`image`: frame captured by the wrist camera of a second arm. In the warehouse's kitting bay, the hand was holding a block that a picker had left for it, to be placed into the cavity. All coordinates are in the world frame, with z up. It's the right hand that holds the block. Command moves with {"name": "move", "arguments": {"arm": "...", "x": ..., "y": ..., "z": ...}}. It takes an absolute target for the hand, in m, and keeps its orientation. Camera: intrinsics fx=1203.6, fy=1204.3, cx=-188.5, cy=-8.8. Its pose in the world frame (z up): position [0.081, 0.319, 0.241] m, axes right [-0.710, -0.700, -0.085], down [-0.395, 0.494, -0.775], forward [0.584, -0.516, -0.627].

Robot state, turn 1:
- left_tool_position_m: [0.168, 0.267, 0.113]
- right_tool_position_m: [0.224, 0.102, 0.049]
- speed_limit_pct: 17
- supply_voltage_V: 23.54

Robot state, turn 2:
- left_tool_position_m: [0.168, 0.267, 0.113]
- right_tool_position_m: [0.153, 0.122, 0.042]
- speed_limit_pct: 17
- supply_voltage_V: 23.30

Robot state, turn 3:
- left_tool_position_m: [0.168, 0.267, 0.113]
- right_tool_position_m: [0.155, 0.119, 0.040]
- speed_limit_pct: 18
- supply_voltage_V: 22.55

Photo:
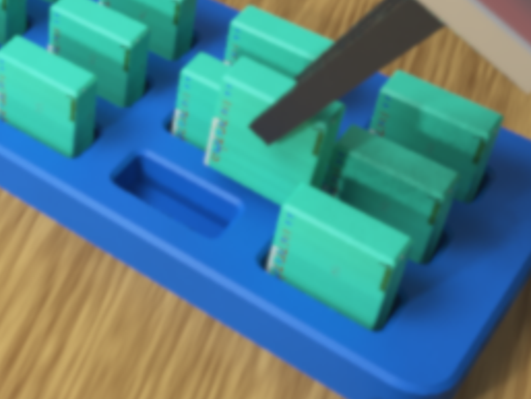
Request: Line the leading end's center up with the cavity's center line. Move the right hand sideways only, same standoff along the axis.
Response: {"name": "move", "arguments": {"arm": "right", "x": 0.169, "y": 0.132, "z": 0.040}}
